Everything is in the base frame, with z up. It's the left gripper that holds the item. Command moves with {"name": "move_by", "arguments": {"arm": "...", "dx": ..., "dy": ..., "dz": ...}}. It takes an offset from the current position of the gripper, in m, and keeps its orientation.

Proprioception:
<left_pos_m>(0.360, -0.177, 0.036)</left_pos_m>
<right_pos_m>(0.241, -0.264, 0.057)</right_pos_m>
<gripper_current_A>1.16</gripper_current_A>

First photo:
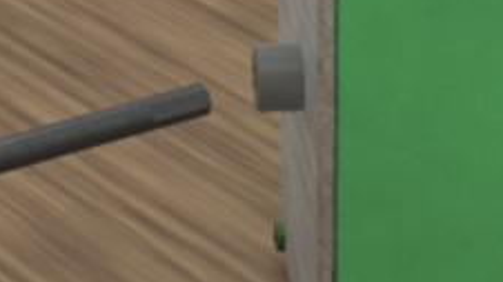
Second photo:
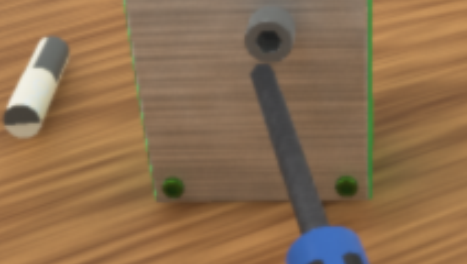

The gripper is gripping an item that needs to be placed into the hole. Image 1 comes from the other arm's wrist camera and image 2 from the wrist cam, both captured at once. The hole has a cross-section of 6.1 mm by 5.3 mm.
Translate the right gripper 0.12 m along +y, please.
{"name": "move_by", "arguments": {"arm": "right", "dx": 0.000, "dy": 0.120, "dz": 0.000}}
